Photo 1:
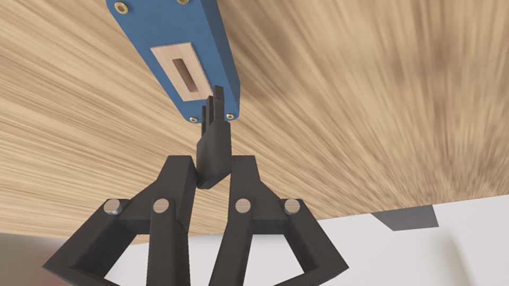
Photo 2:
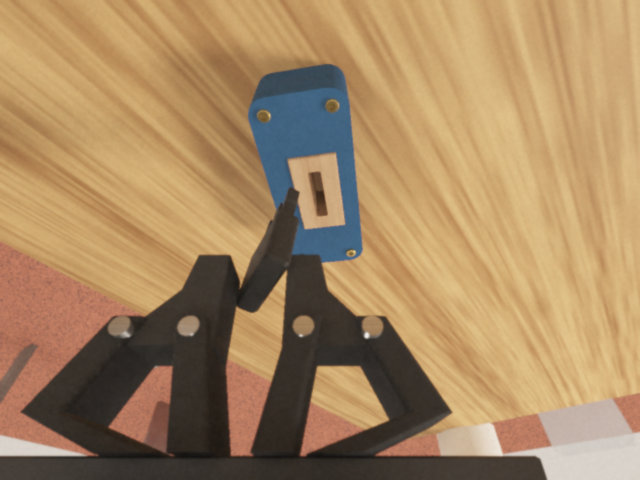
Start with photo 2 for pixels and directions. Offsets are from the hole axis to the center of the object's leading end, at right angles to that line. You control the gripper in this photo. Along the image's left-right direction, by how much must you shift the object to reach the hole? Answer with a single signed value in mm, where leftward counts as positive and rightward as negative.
-12.5 mm
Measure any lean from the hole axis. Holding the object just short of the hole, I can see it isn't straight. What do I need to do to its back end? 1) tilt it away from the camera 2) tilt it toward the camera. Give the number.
1
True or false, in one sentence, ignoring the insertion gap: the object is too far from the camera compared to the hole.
False, it is not too far from the camera.
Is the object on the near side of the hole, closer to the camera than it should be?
Yes
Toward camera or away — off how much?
1.1 mm toward the camera.
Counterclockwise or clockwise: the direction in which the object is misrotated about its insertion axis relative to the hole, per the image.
clockwise
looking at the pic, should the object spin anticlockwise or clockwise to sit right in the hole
anticlockwise
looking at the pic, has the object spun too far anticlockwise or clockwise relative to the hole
clockwise
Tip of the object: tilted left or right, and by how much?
Right by 5°
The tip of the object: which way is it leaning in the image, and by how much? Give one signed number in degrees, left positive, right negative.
-5°
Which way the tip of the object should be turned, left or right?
It should be turned to the left.
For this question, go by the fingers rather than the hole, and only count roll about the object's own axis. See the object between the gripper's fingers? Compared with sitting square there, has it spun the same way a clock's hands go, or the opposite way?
It has spun the same way as a clock's hands, by 29°.
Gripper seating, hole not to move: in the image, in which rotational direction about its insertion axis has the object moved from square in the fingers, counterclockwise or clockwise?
Clockwise
